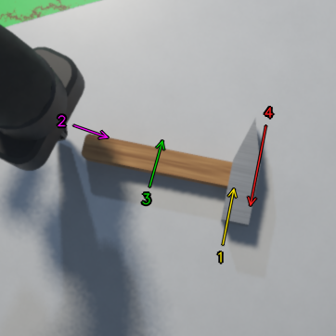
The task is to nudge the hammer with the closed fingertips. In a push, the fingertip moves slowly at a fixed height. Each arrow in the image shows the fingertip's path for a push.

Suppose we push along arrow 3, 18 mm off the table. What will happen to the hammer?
It slides, and turns clockwise by about 20° (seen from above).

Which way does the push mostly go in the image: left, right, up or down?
up
